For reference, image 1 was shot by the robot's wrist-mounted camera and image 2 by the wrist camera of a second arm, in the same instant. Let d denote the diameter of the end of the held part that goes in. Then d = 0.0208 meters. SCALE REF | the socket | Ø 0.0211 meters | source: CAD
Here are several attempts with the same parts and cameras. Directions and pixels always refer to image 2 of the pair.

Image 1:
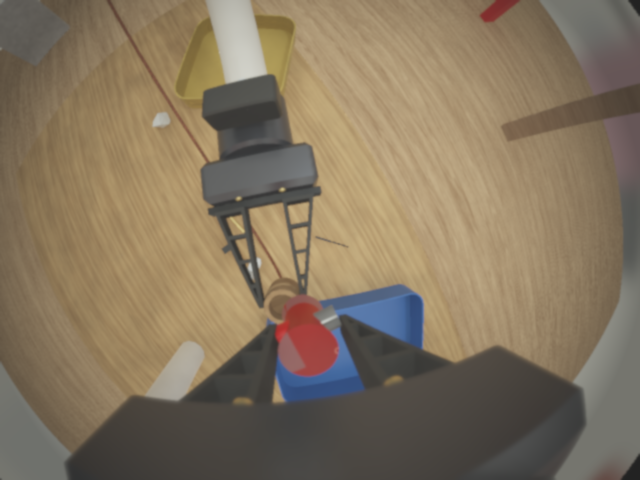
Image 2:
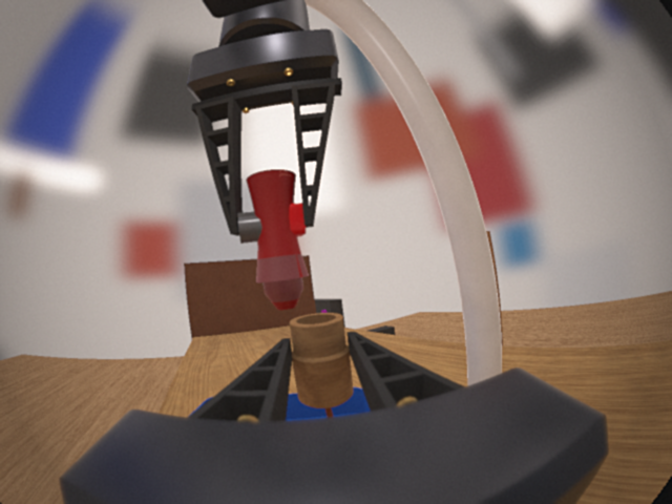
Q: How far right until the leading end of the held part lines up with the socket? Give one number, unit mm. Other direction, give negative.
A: +15
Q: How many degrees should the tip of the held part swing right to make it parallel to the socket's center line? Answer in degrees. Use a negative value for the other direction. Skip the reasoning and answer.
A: -1

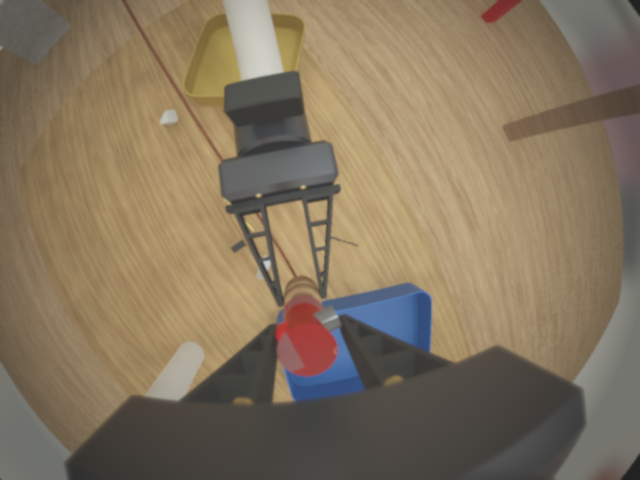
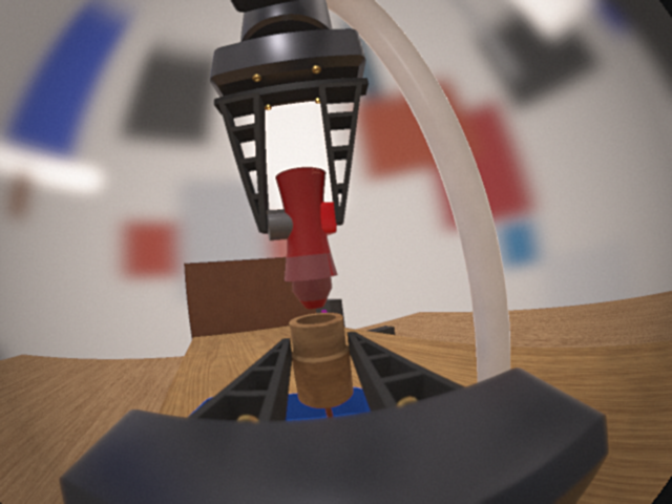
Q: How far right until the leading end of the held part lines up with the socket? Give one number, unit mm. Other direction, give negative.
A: 0
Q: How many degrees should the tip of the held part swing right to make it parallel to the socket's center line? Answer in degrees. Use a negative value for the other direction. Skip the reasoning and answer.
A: 0
